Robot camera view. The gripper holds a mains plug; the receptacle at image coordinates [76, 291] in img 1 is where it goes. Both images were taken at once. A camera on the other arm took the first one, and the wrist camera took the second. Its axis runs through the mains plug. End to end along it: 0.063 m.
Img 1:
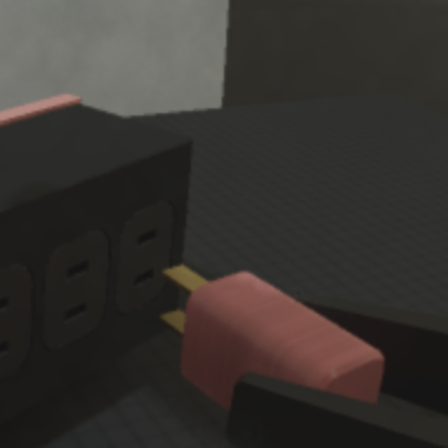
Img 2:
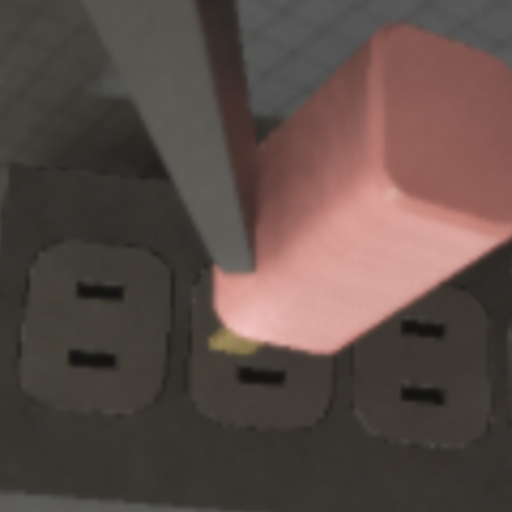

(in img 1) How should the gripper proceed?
Tilt the mains plug's tail end 8° up in the image and 14° away from the camera, pivoting on its tip. Move the mains plug 9.8 mm down in the image and 3.9 mm towards the camera. Then guide it straight in.
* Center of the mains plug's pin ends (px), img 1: (169, 292)
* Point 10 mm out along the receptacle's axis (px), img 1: (105, 305)
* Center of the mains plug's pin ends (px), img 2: (229, 309)
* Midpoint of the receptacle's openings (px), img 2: (263, 341)
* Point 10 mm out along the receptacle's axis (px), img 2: (273, 317)
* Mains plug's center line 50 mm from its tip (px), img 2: (397, 168)
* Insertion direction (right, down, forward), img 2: [-0.25, 0.24, 0.94]
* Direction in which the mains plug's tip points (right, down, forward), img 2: [-0.50, 0.19, 0.84]
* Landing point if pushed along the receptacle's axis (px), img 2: (210, 367)
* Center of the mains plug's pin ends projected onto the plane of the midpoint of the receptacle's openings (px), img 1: (100, 261)

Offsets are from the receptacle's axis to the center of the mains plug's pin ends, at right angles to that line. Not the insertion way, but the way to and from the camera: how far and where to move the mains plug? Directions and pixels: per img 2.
8.0 mm farther from the camera

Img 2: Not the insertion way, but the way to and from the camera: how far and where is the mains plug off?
8.0 mm too close to the camera

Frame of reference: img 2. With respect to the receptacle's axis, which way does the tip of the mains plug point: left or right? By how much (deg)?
Left, 16°

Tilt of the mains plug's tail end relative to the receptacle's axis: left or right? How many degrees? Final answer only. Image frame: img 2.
Right, 16°
